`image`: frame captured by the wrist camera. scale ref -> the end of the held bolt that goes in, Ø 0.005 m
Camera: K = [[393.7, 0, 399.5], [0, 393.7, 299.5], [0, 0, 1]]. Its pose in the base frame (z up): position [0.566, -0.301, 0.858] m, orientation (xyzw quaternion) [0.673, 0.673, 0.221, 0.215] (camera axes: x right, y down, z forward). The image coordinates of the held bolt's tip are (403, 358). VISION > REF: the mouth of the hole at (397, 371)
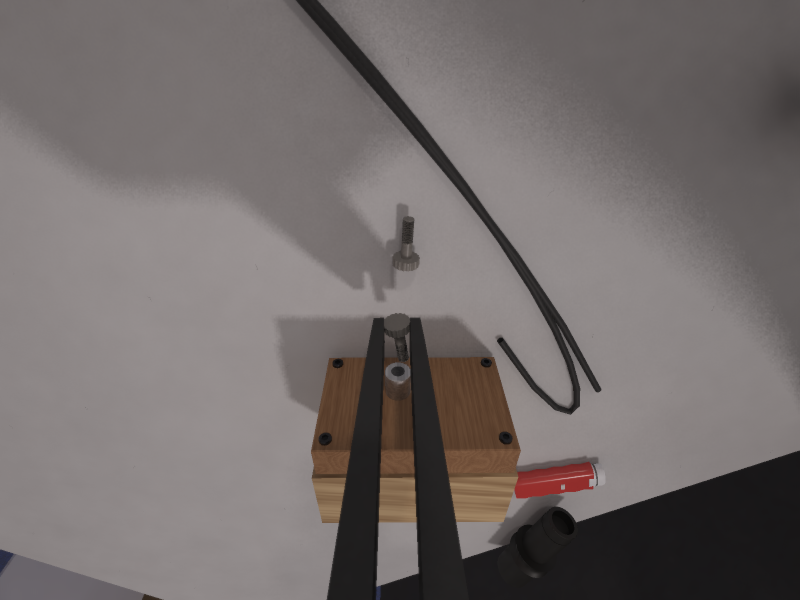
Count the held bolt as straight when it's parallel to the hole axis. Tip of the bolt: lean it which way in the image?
Left

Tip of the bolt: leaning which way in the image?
Right

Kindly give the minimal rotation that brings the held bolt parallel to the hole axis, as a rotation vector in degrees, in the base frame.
[0, -1, -8]

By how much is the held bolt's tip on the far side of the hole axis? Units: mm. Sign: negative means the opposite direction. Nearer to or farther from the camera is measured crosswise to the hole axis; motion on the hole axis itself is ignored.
-2.3

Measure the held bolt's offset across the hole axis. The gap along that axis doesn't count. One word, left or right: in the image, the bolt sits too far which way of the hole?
right

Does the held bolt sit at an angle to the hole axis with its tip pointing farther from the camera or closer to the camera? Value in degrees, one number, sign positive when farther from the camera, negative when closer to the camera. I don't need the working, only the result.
1

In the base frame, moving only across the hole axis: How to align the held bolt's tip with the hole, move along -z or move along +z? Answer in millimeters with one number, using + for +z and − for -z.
-2.3

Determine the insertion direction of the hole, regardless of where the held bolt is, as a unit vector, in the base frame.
[1.00, 0.00, 0.00]

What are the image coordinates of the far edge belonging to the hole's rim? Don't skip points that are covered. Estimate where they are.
(398, 366)

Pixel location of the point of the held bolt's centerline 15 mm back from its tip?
(398, 334)

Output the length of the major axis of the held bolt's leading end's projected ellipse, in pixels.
11

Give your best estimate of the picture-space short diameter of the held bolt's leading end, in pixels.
7

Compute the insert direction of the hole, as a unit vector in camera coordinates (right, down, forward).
[0.00, 0.81, 0.59]

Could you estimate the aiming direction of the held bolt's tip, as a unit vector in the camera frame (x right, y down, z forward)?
[0.14, 0.79, 0.59]

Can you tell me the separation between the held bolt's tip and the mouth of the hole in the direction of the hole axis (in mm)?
10.5

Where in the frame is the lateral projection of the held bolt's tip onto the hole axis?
(397, 355)

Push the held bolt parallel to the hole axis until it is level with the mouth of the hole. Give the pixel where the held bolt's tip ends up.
(403, 374)
